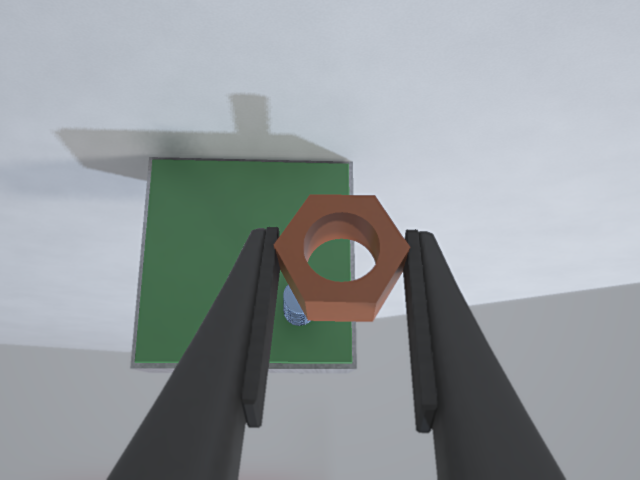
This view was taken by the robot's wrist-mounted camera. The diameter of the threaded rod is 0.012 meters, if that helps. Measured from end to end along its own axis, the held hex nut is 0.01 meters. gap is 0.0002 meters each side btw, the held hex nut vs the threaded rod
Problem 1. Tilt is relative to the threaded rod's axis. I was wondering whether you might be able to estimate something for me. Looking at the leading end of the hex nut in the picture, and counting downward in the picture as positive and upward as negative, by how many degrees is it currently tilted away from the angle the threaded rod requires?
+9°

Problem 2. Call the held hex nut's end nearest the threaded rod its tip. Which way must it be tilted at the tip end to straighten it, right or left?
left

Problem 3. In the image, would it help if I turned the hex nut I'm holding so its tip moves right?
No

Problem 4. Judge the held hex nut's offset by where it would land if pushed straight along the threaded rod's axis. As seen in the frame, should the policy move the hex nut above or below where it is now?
Above

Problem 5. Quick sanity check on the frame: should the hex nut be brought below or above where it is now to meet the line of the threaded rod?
Above
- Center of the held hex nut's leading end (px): (341, 270)
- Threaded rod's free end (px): (301, 296)
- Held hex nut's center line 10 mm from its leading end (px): (341, 246)
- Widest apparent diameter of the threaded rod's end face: 35 px
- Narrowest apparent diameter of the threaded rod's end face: 35 px
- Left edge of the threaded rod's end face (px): (283, 295)
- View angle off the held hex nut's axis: 23°
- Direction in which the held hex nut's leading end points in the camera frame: [0.03, 0.43, 0.90]

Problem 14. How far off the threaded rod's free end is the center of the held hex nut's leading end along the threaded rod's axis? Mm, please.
Unclear from nearly end-on: probably 71 to 90 mm. A side view would settle it.
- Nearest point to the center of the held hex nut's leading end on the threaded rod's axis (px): (314, 213)
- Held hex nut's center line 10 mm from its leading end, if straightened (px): (347, 256)
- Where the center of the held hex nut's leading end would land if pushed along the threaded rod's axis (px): (316, 329)
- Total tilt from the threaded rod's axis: 11°
